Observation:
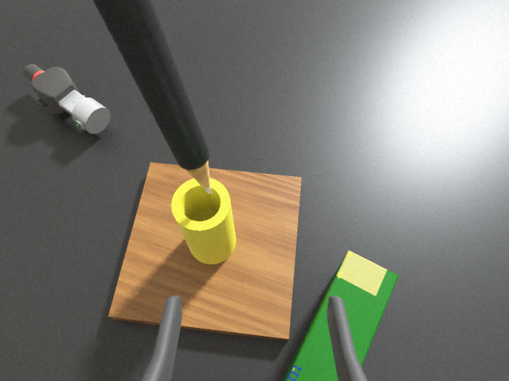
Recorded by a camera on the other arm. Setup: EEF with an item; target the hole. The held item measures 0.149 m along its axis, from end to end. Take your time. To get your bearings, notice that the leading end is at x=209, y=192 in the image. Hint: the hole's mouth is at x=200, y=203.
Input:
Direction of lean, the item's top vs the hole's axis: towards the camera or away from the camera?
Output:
Away
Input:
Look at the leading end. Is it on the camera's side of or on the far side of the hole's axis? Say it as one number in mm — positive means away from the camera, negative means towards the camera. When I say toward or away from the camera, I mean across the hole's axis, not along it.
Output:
1
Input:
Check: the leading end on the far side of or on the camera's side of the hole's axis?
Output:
Far side
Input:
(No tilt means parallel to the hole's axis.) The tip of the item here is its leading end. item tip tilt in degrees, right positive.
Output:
6
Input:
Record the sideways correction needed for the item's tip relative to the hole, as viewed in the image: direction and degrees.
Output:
Left, 6°
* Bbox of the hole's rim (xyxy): [180, 185, 220, 221]
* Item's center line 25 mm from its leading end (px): x=191, y=152
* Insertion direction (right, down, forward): [0.01, 0.45, 0.89]
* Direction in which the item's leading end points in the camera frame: [0.13, 0.51, 0.85]
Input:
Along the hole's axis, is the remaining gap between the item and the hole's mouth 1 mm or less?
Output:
No
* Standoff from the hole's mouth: 4 mm
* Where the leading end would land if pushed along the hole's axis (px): x=210, y=198
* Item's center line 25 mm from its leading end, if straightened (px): x=200, y=157
